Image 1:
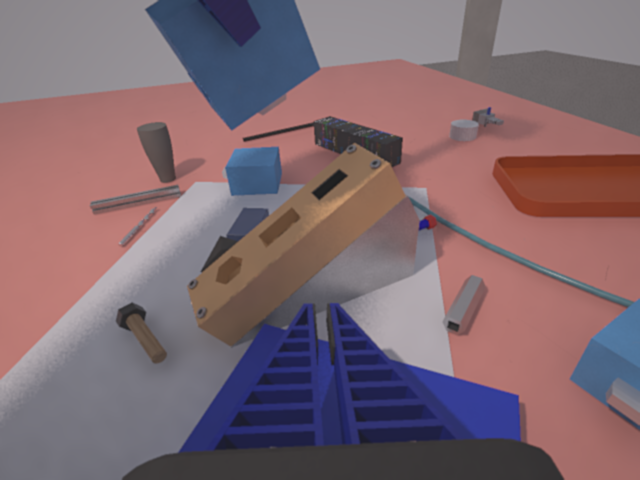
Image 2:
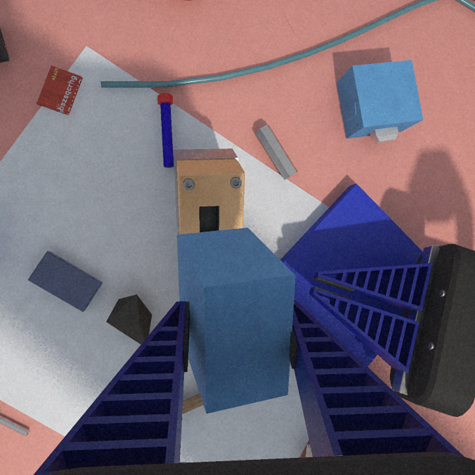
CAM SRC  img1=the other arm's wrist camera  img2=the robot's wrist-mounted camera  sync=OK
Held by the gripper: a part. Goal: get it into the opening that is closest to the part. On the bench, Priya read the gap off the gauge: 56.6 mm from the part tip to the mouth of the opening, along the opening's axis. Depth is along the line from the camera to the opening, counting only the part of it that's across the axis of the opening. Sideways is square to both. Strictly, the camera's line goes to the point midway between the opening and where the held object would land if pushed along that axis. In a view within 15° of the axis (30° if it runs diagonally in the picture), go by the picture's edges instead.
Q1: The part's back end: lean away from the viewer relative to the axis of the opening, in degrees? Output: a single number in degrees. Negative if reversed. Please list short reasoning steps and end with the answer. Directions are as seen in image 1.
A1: Tip at (272, 105)
20 mm back along its center line: (253, 70)
If it were straight, that would be at (248, 71)
The difference has a component of 1.6 px toward the viewer
At about 0.63 px/mm, that's 1.6 / 0.63 = 2.5 mm
Its back end leans asin(2.5 / 20) = 7° that way, so its tip points away from the viewer
Final answer: -7
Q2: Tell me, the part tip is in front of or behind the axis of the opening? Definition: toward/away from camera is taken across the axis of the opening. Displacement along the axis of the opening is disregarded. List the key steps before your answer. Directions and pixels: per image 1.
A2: Image 1: tip at (272, 105), opening at (329, 184)
Image 2: tip at (208, 274), opening at (209, 223)
Let g be the gap along the axis, d the offset away from image 1's camera, and s the offset to the right in image 1
s ≈ -1.2 mm
In image 1 it looks 49.8 mm out along the axis: 0.82 g + 0.58 d = 49.8
In image 2 it looks -6.3 mm across the axis (right is positive): -0.93 d + 0.37 s = -6.3
Solving: g = 56.3 mm, d = 6.3 mm
Final answer: Behind
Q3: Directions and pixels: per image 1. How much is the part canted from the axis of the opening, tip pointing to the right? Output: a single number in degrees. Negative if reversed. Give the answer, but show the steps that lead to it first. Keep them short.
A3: Tip at (272, 105)
20 mm back along its center line: (253, 70)
If it were straight, that would be at (248, 71)
The difference has a component of 4.8 px to the right
At about 2.12 px/mm, that's 4.8 / 2.12 = 2.3 mm
Its back end leans asin(2.3 / 20) = 7° that way, so its tip points to the left
Final answer: -7
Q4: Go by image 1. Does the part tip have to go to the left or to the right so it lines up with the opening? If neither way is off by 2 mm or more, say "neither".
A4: neither
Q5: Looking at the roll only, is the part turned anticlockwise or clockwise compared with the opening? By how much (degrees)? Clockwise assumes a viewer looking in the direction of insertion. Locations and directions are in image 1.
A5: Clockwise, 1 degree
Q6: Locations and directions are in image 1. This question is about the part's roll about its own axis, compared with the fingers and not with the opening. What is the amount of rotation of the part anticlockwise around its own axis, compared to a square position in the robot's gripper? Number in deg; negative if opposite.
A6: 1
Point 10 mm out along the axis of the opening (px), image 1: (321, 172)
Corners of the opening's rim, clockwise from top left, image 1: (311, 192), (338, 169), (347, 175), (319, 199)
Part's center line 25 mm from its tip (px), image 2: (223, 299)
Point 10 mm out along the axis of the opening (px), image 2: (211, 230)
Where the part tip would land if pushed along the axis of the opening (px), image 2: (198, 224)
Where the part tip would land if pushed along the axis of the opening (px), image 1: (324, 180)
